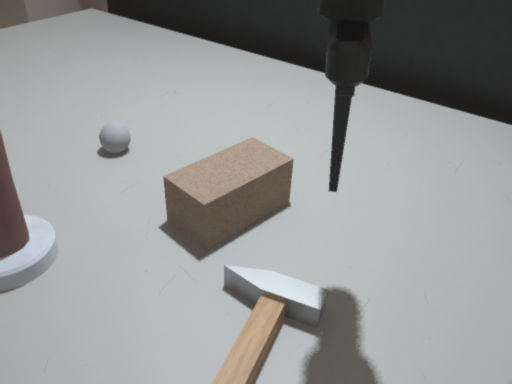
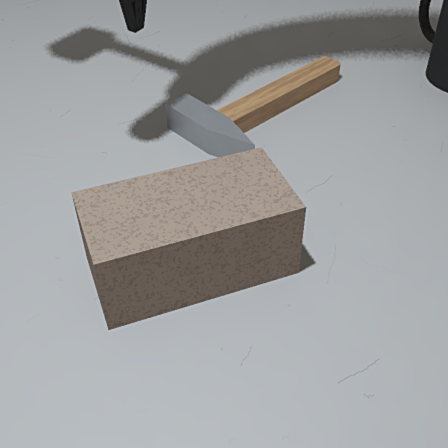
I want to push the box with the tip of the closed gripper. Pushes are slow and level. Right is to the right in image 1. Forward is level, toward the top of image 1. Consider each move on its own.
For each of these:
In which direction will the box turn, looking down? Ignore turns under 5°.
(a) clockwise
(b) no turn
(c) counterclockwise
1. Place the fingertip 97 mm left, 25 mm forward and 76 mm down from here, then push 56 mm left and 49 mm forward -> a
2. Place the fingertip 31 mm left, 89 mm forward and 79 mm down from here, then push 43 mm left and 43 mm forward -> c
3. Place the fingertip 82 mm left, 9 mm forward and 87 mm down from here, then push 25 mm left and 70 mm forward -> a
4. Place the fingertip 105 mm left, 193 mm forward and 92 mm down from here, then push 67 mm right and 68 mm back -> a
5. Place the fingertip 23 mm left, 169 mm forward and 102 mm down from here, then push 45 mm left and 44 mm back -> b
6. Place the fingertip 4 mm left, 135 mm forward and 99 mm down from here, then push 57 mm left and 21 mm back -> b
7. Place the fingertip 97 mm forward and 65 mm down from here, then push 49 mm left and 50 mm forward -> c
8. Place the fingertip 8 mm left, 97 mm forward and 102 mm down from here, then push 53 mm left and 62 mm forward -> c
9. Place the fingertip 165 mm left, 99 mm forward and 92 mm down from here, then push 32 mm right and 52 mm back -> c
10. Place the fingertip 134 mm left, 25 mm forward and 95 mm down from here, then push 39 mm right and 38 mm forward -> c
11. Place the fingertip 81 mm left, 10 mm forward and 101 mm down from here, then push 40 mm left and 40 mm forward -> a
